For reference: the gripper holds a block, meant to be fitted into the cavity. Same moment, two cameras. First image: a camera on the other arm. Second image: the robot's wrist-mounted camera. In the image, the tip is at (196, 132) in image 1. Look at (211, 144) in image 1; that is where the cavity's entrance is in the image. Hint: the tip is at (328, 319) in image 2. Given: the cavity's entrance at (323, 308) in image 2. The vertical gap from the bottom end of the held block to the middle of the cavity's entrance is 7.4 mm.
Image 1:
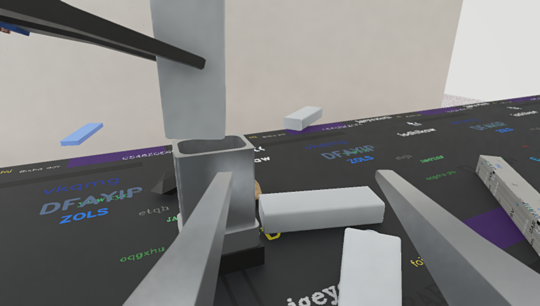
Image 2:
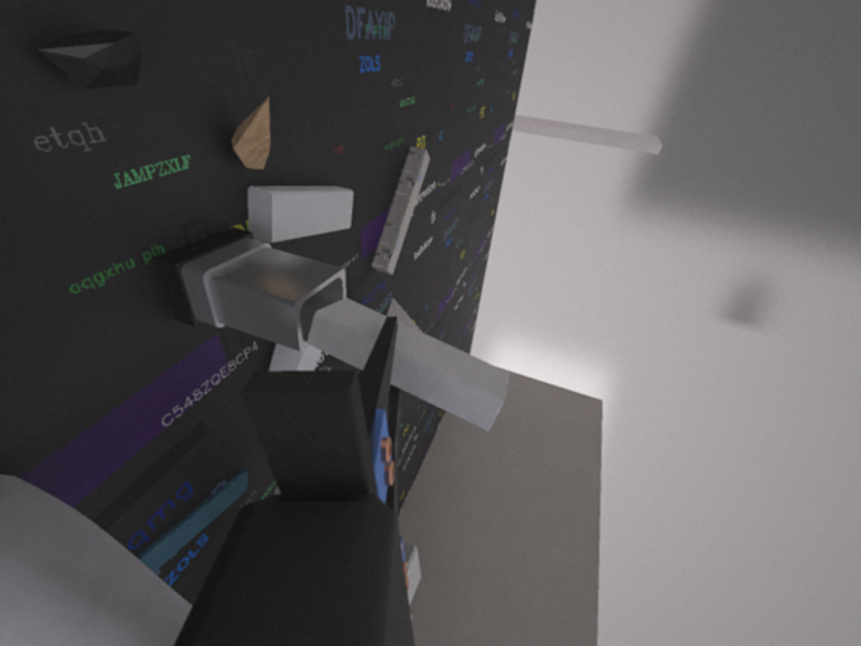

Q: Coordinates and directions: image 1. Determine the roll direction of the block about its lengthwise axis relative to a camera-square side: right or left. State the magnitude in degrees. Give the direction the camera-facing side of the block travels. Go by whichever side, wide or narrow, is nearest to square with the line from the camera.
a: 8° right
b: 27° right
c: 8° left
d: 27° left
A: c
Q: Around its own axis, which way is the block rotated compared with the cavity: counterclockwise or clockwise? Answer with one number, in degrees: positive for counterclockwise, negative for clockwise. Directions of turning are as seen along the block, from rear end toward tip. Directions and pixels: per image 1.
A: -16
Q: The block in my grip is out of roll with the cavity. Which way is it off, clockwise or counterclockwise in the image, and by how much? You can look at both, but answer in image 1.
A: Clockwise, by 16°.
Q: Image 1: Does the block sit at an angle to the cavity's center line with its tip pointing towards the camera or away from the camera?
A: away
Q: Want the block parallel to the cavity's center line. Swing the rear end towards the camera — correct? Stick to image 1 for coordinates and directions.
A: no
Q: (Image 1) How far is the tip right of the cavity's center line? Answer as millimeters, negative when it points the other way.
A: -7
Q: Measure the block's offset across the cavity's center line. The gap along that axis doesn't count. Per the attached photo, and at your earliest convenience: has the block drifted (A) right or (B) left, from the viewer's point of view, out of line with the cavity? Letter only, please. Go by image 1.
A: B
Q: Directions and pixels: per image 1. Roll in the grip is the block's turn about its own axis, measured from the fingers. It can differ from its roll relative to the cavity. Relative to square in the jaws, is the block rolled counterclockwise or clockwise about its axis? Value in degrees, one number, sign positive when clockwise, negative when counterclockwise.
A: 16
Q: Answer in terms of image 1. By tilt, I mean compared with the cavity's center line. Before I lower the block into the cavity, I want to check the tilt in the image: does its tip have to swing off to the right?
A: Yes
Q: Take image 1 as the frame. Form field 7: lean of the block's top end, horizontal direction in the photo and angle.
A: Right, 2°
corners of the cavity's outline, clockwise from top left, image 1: (176, 141), (237, 134), (249, 146), (180, 155)
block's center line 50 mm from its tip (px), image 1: (190, 29)
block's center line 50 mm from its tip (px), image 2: (424, 365)
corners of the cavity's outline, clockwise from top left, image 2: (298, 305), (342, 273), (343, 310), (303, 346)
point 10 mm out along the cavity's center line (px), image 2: (341, 314)
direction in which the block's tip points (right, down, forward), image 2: [-0.90, -0.41, 0.13]
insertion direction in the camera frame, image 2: [-0.93, -0.28, 0.23]
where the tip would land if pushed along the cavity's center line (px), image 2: (314, 315)
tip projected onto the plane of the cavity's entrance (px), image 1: (197, 145)
